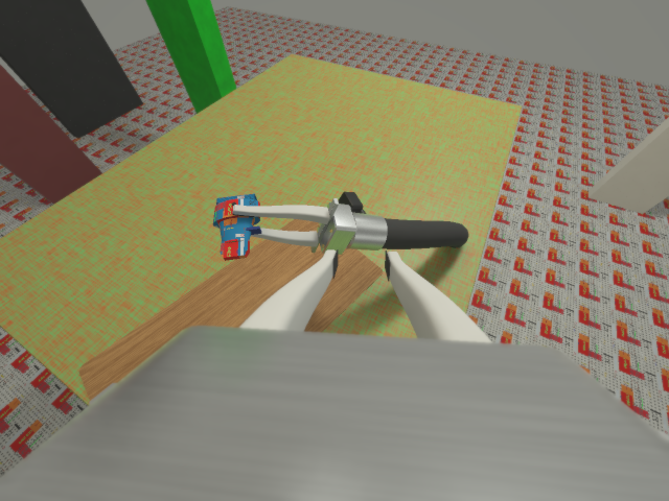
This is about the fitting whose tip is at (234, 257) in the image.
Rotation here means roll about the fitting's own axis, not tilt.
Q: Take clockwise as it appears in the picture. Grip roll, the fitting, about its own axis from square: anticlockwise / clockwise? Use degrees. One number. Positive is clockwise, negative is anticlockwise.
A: -21
